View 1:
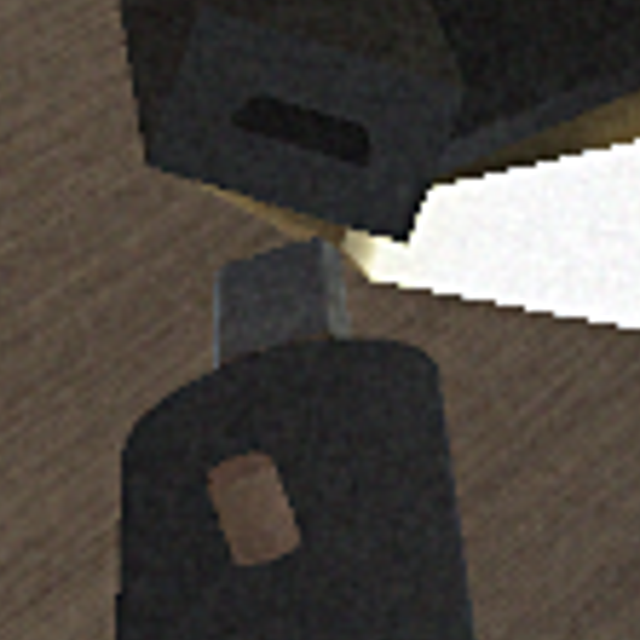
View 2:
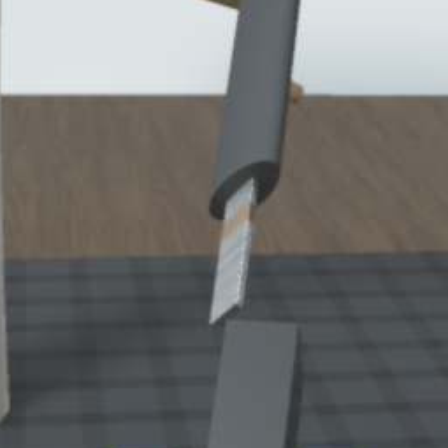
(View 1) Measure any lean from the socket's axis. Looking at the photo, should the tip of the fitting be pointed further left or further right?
It should be pointed further left.

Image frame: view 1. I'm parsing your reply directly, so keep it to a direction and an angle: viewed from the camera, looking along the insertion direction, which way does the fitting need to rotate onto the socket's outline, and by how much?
clockwise 37°

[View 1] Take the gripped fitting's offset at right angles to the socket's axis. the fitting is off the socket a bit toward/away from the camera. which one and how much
away, 3.6 mm

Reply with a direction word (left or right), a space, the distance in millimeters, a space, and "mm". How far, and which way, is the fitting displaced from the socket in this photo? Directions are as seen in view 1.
left 2.5 mm
